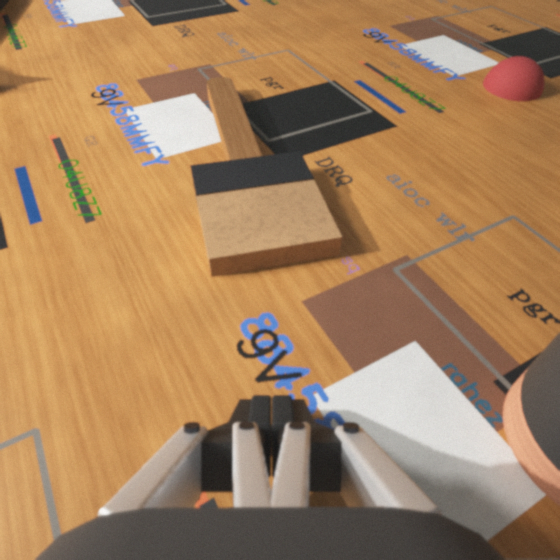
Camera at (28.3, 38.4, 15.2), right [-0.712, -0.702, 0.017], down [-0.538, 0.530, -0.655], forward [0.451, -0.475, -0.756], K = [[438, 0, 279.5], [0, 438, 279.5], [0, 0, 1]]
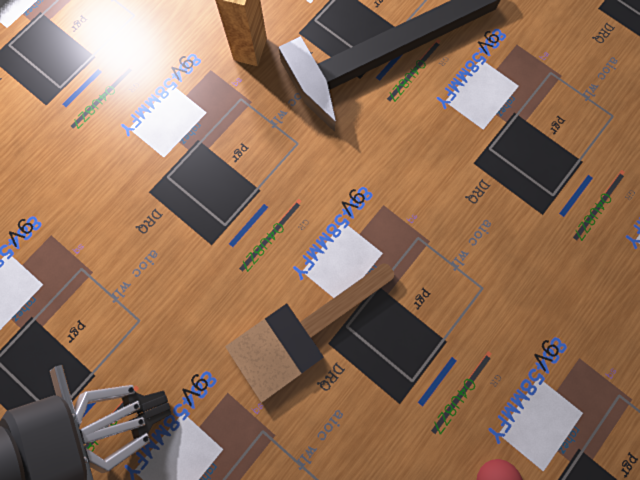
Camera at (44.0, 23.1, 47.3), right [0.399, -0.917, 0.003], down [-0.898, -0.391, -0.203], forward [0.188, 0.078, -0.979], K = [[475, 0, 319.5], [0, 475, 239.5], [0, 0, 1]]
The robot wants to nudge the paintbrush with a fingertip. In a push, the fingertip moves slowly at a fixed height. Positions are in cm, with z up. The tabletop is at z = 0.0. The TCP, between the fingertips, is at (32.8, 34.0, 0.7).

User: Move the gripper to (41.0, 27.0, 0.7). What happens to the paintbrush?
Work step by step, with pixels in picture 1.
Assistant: The push goes from (271, 418) to (254, 214).
In picture 1, it goes mostly up.
The center of mass is at (249, 174).
The push's line passes through the center of mass.
Pushing up, through the center of mass, slides it with almost no turn.
Answer: It slides along with almost no turn.
